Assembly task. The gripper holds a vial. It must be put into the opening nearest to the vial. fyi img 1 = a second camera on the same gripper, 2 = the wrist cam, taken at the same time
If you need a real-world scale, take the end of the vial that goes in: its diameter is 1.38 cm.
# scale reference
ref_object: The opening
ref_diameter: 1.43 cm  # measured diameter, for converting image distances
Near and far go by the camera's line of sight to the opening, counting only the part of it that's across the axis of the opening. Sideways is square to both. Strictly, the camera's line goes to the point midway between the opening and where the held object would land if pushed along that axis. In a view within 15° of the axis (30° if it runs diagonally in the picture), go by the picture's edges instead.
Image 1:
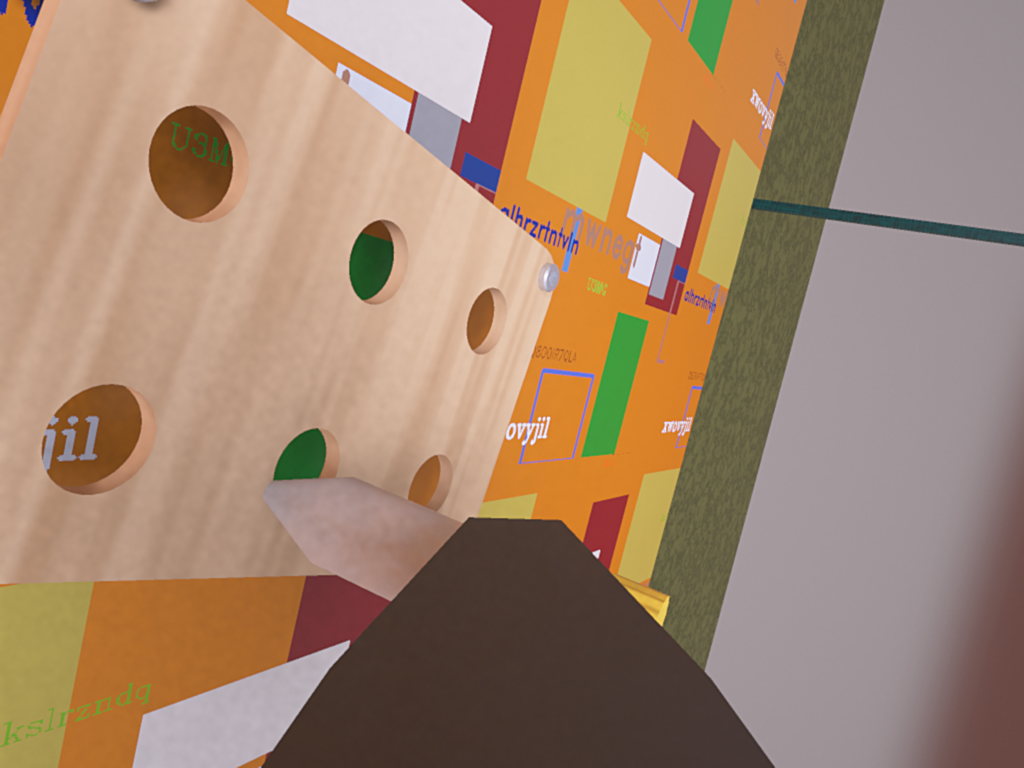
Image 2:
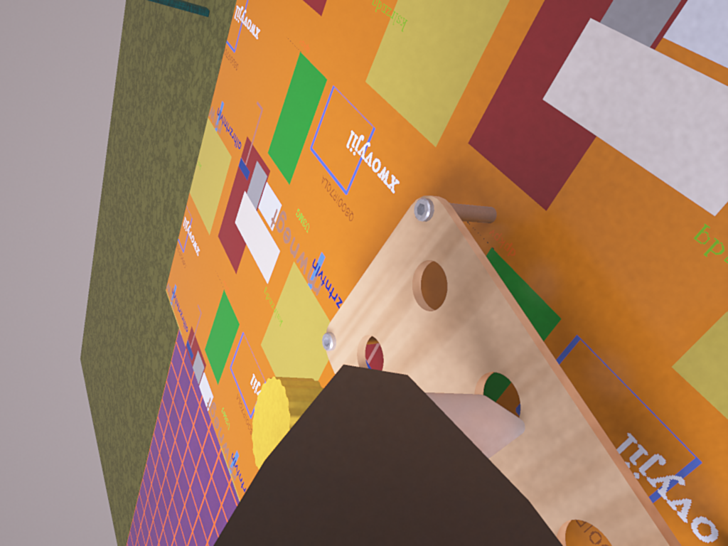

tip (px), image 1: (271, 491)
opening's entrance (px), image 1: (307, 469)
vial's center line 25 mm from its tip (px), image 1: (407, 552)
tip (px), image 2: (519, 426)
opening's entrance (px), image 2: (496, 401)
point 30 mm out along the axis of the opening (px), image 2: (402, 422)
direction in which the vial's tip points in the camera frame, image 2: [0.85, 0.14, 0.50]
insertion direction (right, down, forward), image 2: [0.81, -0.01, 0.59]
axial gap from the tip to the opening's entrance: 0.19 cm
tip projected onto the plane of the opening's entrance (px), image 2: (524, 425)
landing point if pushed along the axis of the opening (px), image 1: (262, 487)

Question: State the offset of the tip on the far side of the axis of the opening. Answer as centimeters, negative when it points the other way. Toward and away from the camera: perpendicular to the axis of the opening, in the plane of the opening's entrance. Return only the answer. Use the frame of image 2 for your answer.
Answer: -0.61

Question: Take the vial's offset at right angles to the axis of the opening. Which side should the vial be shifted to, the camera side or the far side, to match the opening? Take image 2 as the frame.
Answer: The far side, 6.1 mm.

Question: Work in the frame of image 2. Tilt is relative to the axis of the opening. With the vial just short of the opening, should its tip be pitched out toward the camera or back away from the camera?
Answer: Back away from the camera

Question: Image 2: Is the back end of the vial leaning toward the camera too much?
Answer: No

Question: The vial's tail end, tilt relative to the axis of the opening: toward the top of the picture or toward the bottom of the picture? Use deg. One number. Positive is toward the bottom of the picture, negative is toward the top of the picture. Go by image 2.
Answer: -10

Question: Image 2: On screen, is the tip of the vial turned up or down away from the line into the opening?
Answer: down

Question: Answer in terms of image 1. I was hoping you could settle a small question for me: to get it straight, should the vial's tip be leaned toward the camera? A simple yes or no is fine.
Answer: No

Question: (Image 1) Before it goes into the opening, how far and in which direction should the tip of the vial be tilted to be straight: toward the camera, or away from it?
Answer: 10° away from the camera
